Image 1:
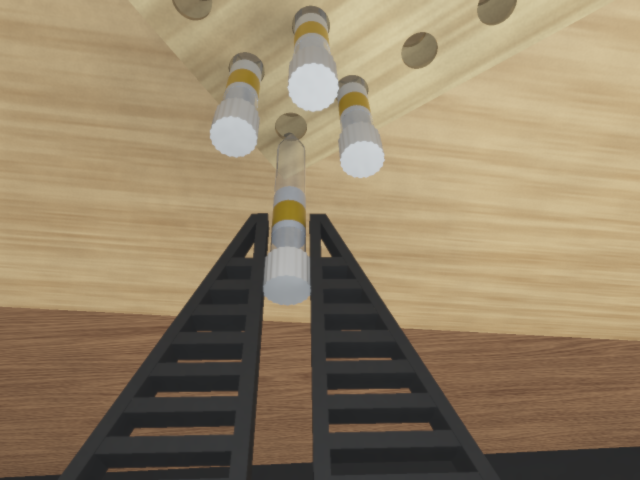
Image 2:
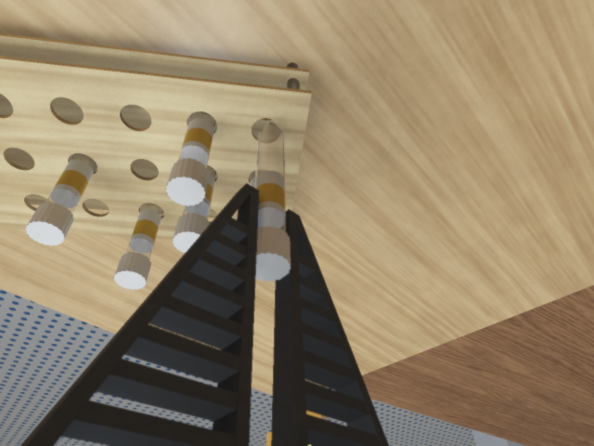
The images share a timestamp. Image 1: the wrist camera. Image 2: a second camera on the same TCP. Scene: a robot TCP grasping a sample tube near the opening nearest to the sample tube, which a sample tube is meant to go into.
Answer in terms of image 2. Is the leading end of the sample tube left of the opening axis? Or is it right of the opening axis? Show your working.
Tip at (271, 124), opening at (265, 131)
Gap along the axis ≈ 0.2 mm
Pushed straight in, it lands at (271, 124)
Its miss has a component of 5.5 px right
Scale that way ≈ 2.67 px/mm
Offset = 5.5 / 2.67 = 2.1 mm
So: Right

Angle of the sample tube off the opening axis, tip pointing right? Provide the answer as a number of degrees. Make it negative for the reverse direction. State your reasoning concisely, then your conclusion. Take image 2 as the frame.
Tip at (271, 124)
50 mm back along its center line: (269, 219)
If it were straight, that would be at (269, 219)
The difference has a component of 0.0 px left
At about 3.48 px/mm, that's 0.0 / 3.48 = 0.0 mm
Its back end leans asin(0.0 / 50) = 0° that way
So: 0

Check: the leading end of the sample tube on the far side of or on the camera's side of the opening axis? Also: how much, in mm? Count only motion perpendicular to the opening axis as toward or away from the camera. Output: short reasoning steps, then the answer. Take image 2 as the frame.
Image 2: tip at (271, 124), opening at (265, 131)
Image 1: tip at (291, 136), opening at (291, 127)
Let g be the gap along the axis, d the offset away from image 2's camera, and s the offset to the right in image 2
s ≈ 2.0 mm
In image 2 it looks -2.5 mm out along the axis: 0.54 g + 0.84 d - 0.01 s = -2.5
In image 1 it looks 3.2 mm out along the axis: 0.51 g - 0.66 d + 0.55 s = 3.2
Solving: g = 0.2 mm, d = -3.1 mm
So: Camera's side, 3.1 mm

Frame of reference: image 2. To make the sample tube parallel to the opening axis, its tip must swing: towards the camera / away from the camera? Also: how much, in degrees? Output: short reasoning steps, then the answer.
Tip at (271, 124)
50 mm back along its center line: (269, 219)
If it were straight, that would be at (269, 219)
The difference has a component of 0.0 px away from the camera
At about 2.47 px/mm, that's 0.0 / 2.47 = 0.0 mm
Its back end leans asin(0.0 / 50) = 0° that way
So: 0°
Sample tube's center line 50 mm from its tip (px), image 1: (288, 238)
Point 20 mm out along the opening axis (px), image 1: (289, 161)
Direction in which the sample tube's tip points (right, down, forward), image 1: [-0.03, -0.72, 0.69]
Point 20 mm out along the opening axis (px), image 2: (264, 163)
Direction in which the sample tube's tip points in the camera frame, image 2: [-0.03, -0.72, 0.69]
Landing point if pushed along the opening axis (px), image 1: (291, 136)

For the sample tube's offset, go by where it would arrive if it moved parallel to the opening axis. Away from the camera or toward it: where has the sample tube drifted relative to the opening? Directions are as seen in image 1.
Away from it

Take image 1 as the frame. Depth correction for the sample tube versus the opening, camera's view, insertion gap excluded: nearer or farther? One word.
nearer

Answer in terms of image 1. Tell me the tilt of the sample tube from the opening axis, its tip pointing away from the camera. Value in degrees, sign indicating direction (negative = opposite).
0
